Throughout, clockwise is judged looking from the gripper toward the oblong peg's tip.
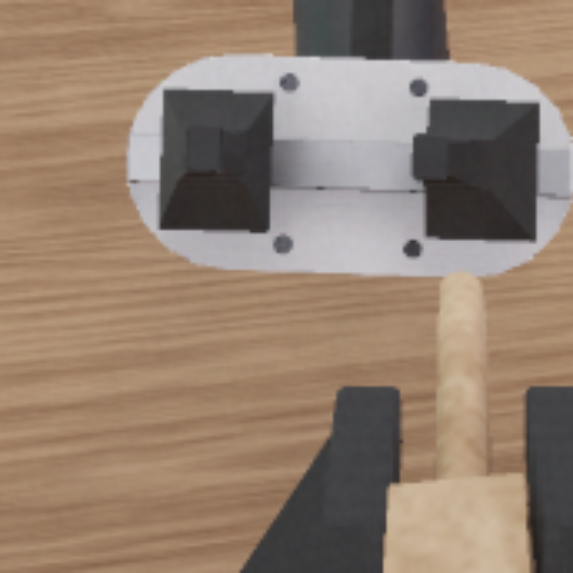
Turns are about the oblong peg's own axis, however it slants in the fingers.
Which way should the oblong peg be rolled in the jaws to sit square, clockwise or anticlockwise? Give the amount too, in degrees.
7.1° clockwise
